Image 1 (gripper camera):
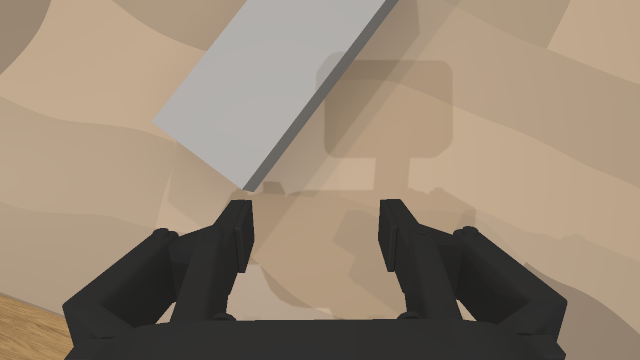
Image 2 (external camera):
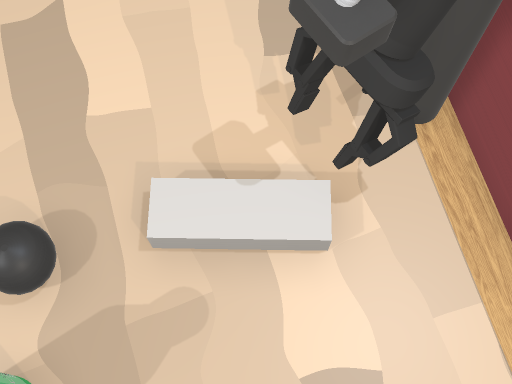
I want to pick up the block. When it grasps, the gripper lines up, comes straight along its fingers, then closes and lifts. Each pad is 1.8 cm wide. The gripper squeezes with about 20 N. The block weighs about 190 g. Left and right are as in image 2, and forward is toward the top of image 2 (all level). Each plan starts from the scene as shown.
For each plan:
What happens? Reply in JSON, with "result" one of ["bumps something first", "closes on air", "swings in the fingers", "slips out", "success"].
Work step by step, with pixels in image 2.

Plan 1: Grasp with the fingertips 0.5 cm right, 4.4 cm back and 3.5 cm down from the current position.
Open fingertips: (305, 179) and (342, 225)
Their height above the table: 0.8 cm
Way in: clear.
The fingers overlap it by 2.3 cm from their tips.
They meet a corner or a slope.
That's too steep for friction to hold.
Answer: {"result": "slips out"}

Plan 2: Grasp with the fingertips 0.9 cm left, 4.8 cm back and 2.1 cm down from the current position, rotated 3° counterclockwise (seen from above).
Open fingertips: (288, 179) and (329, 224)
Their height above the table: 2.3 cm
Way in: a finger hits the block at (330, 222).
Answer: {"result": "bumps something first"}
